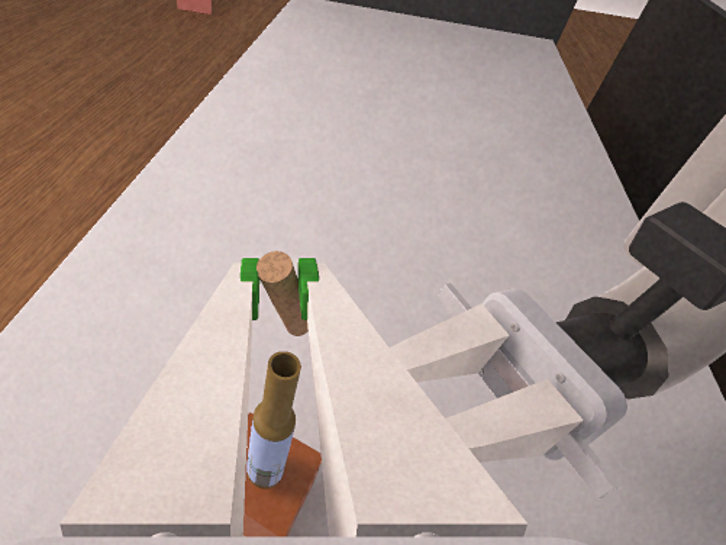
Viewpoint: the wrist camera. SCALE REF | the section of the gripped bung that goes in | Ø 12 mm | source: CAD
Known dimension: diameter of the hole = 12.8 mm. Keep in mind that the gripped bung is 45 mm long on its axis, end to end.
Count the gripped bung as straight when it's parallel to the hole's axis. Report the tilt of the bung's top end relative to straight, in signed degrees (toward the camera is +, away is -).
+14.9°
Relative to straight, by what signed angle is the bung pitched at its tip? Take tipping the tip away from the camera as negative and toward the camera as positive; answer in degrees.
-14.9°
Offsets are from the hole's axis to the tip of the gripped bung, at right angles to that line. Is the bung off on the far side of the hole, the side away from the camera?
No
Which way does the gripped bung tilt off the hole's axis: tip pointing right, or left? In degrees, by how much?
right, 15.8 degrees
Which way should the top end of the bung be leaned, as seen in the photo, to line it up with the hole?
Right
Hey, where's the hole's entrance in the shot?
[284, 365]
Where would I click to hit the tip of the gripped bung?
[298, 324]
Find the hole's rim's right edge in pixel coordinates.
[297, 368]
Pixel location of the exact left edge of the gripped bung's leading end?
[286, 323]
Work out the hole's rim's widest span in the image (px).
27 px
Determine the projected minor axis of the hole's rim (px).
23 px
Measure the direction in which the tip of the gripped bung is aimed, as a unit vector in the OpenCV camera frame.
[0.23, 0.58, 0.78]
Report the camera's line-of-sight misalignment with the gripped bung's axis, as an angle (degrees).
28.2 degrees
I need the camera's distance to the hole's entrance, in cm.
23.8 cm
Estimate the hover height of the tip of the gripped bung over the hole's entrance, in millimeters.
36.2 mm
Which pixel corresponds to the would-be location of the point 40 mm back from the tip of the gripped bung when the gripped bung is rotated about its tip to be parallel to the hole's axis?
[312, 255]
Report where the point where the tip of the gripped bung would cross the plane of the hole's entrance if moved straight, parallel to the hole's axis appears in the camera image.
[288, 372]
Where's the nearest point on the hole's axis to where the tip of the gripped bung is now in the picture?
[293, 316]
